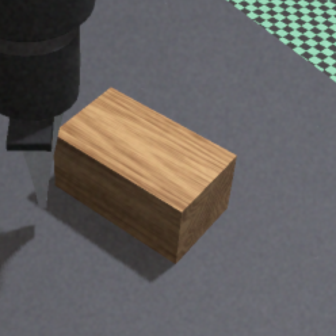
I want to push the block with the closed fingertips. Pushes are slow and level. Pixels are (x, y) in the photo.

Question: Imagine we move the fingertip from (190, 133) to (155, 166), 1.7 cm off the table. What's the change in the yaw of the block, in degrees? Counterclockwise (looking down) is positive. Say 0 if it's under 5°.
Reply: 0
